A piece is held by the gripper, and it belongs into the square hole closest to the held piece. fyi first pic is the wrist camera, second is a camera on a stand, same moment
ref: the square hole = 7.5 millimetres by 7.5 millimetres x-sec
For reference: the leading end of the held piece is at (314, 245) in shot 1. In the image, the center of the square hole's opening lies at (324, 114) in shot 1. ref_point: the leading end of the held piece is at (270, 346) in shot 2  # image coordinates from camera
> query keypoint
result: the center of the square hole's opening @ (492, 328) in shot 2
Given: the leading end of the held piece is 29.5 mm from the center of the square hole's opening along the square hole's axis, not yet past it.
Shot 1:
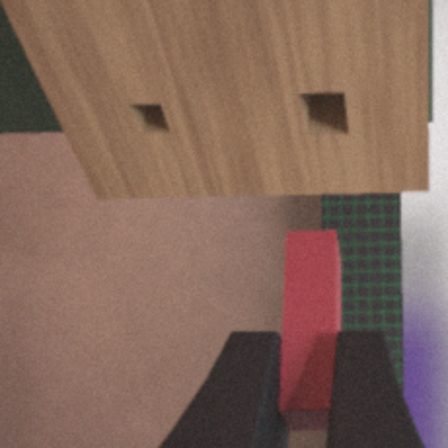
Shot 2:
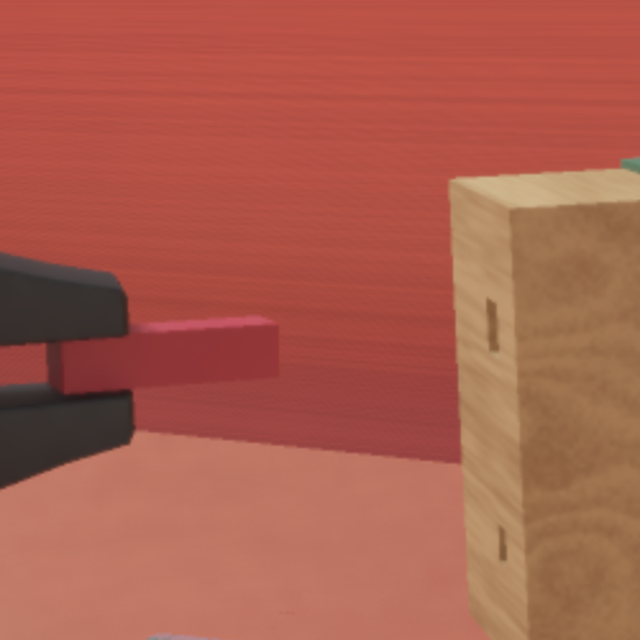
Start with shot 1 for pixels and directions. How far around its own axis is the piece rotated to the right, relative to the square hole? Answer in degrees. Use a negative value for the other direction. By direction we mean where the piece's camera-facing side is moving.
2
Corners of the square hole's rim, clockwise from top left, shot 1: (298, 93), (344, 92), (349, 134), (305, 135)
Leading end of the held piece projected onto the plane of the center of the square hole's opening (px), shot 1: (328, 131)
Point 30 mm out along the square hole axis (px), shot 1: (308, 231)
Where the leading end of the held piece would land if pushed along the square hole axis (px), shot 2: (496, 329)
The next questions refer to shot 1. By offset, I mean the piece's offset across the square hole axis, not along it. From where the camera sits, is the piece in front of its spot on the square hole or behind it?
behind
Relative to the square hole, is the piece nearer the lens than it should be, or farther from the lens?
Farther
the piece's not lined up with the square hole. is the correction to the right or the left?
to the left
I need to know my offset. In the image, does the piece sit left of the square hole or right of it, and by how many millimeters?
Right of it, 1.0 mm
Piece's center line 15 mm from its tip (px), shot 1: (312, 335)
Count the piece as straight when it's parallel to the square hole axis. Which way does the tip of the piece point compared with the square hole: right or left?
Left
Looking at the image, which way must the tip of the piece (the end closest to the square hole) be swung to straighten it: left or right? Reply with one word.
right
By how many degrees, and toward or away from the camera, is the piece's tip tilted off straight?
12 degrees, toward the camera.
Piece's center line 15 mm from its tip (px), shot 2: (155, 354)
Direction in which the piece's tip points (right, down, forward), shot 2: [0.85, -0.05, 0.53]
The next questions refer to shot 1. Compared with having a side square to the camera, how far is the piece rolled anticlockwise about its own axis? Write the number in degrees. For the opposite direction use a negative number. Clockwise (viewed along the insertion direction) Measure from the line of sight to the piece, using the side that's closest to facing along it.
8
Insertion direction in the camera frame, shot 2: [0.94, -0.06, 0.33]
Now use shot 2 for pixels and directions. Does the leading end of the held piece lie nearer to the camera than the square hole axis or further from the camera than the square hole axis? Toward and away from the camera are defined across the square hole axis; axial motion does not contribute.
Nearer
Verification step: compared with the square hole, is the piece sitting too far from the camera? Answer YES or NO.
NO
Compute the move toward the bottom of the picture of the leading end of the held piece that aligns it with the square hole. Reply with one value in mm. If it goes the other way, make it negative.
-0.2
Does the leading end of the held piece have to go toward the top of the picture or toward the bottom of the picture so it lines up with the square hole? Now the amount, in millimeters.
0.2 mm up
